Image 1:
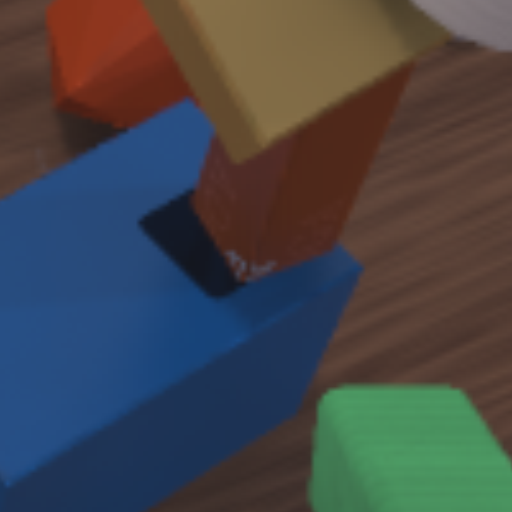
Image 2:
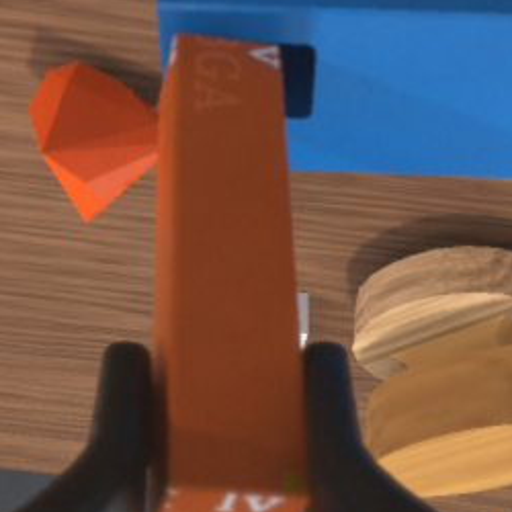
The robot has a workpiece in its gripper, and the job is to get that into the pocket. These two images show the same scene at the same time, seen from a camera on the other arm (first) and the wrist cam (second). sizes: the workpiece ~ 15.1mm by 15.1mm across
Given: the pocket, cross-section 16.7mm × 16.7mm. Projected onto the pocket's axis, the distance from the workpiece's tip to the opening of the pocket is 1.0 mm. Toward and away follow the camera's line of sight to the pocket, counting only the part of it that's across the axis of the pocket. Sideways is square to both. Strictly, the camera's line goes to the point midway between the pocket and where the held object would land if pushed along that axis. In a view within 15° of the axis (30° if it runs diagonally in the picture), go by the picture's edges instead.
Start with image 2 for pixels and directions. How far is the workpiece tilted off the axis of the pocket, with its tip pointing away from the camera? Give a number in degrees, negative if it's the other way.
2.6
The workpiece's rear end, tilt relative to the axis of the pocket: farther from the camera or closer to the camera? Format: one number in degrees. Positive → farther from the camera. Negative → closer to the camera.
-2.6
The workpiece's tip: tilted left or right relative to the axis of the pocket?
Left
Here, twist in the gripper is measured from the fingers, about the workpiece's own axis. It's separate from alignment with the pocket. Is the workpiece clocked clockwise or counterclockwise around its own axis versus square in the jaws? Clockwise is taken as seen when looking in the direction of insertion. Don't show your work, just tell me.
Clockwise
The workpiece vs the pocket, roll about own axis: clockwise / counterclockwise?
Clockwise
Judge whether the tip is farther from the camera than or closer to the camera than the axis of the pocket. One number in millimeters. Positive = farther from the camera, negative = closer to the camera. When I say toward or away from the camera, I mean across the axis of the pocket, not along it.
-2
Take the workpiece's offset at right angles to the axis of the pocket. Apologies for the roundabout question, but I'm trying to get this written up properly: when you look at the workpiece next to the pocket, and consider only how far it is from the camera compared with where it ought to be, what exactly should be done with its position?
Move it farther from the camera
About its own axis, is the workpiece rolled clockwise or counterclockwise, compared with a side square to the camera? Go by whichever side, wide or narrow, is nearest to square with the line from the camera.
Clockwise
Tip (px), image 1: (261, 225)
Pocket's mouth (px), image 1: (218, 235)
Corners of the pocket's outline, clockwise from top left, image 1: (133, 221), (222, 171), (303, 250), (214, 303)
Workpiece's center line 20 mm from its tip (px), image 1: (295, 138)
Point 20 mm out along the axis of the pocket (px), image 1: (254, 139)
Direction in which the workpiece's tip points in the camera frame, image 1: [-0.04, 0.49, 0.87]
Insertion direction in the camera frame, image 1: [-0.08, 0.56, 0.83]
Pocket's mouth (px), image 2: (256, 81)
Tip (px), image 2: (218, 74)
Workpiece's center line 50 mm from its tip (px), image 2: (224, 390)
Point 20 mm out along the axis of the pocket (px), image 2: (250, 194)
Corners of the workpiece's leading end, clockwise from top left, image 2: (175, 29), (281, 44), (257, 114), (157, 102)
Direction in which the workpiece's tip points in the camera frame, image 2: [-0.02, -0.77, 0.64]
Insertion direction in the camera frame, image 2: [0.06, -0.79, 0.61]
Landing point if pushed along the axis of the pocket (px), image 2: (218, 68)
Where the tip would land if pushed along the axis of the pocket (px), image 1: (260, 230)
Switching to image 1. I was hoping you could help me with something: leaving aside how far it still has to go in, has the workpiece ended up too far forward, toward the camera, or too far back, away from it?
back
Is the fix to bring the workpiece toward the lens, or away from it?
Toward the lens, 3 mm.
